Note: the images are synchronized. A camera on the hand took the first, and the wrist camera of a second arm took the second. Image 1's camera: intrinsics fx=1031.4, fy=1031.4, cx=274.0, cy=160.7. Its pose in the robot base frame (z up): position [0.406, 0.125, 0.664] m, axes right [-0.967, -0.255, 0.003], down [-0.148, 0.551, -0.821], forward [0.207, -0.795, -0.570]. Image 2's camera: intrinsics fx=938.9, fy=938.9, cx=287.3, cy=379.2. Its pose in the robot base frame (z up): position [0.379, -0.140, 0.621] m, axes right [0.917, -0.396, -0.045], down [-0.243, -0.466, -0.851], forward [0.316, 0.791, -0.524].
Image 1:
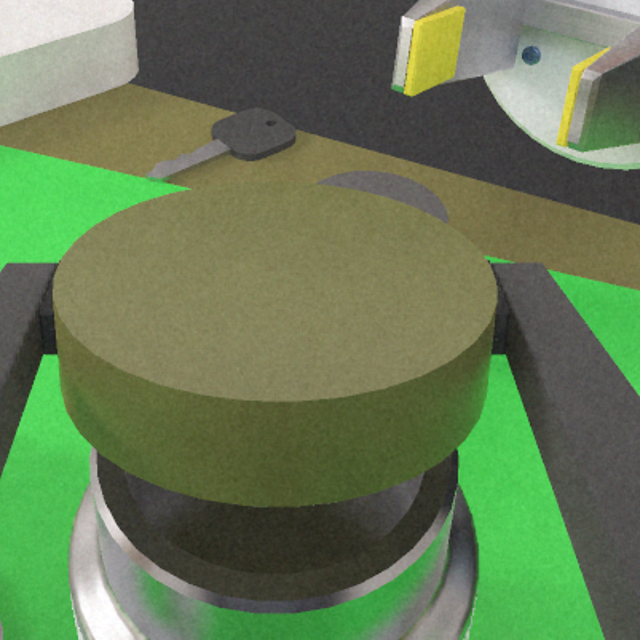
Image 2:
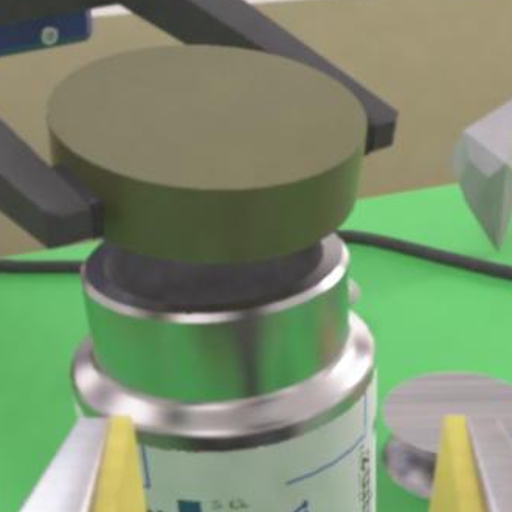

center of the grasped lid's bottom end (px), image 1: (274, 362)
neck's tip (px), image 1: (274, 439)
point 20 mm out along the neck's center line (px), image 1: (274, 340)
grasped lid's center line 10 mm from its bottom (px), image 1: (274, 299)
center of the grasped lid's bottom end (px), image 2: (207, 179)
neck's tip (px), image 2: (214, 254)
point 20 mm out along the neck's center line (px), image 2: (205, 157)
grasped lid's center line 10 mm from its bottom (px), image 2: (208, 131)
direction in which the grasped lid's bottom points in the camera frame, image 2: [-0.08, 0.75, 0.66]
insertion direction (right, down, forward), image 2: [0.04, 0.85, 0.52]
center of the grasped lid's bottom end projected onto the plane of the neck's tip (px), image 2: (214, 254)
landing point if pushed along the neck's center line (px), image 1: (273, 438)
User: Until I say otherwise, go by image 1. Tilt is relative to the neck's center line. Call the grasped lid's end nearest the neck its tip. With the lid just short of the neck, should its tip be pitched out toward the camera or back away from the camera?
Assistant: Back away from the camera
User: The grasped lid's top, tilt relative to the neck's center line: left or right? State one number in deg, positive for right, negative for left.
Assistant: 0
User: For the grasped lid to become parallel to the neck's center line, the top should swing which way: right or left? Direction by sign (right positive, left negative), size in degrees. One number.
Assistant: 0
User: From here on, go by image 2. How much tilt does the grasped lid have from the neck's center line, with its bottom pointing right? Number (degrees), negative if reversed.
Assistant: -6
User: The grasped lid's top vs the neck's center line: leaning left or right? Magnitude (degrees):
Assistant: right, 6 deg
